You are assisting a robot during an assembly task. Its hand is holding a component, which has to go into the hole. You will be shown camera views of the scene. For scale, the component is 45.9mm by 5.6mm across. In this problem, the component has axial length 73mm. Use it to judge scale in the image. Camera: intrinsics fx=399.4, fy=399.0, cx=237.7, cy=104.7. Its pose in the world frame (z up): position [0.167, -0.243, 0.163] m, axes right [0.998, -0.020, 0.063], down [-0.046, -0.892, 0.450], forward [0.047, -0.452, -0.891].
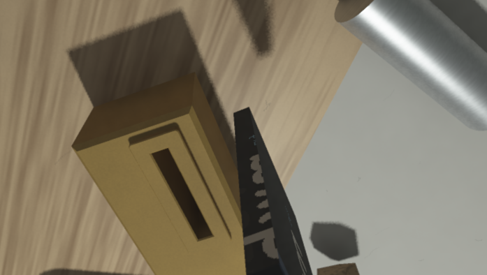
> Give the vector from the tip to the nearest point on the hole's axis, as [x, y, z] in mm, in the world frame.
[-30.9, -22.5, 0.0]
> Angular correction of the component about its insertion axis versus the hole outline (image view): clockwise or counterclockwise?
clockwise
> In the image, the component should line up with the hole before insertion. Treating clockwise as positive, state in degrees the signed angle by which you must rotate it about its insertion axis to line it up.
+2.7°
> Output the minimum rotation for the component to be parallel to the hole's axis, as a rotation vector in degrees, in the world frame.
[8, 1, 0]
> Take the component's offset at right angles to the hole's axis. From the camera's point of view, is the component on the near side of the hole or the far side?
The near side.
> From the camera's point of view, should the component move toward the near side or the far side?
Toward the far side.
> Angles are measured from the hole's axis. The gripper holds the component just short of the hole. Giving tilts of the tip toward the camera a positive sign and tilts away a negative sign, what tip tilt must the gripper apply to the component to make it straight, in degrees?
+7.5°
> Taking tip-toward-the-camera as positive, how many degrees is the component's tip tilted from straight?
-7.5 degrees
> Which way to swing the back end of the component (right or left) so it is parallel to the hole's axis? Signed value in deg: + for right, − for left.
1.2
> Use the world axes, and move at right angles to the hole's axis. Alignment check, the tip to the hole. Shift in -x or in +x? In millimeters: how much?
-x, 30.9 mm
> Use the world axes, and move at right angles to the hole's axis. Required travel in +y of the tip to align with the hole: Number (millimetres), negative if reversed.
-22.5
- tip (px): [265, 166]
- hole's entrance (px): [183, 197]
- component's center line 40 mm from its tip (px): [282, 242]
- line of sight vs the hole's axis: 39.9 deg
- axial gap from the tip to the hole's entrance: 13.4 mm
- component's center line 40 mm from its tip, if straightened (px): [285, 258]
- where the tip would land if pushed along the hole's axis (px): [261, 146]
